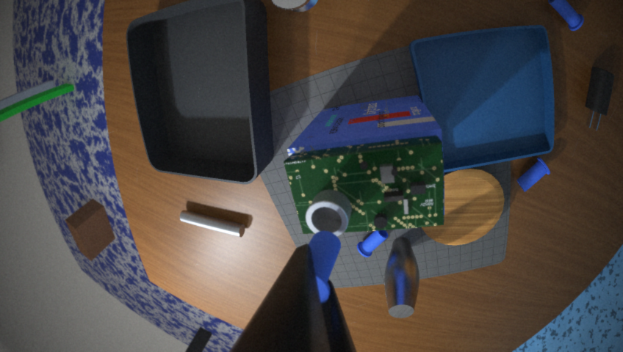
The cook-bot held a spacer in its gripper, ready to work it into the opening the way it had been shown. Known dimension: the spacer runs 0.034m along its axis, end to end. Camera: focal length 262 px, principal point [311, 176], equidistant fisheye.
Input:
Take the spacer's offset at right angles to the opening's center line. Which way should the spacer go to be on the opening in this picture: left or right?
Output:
left
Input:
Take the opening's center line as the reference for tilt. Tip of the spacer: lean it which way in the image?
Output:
Left
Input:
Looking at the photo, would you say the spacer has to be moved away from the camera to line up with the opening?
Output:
No
